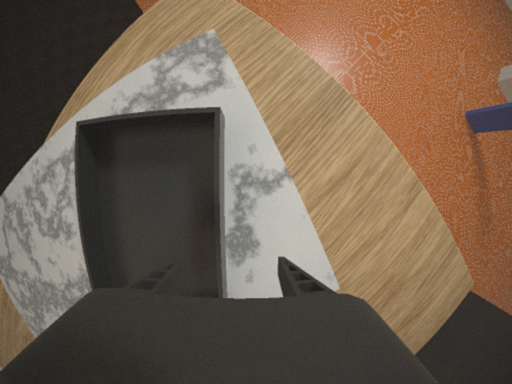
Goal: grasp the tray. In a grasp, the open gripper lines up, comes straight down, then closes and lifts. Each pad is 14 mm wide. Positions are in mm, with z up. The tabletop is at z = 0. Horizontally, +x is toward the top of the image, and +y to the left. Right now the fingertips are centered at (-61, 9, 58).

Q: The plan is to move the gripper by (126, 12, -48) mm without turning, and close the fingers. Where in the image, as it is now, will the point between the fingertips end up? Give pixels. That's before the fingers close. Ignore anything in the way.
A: (221, 98)

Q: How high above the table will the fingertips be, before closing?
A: 11 mm

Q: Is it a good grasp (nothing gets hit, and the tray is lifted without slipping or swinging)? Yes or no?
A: No

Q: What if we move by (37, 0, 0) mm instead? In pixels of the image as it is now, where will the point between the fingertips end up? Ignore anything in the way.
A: (230, 213)

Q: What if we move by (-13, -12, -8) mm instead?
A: (249, 278)
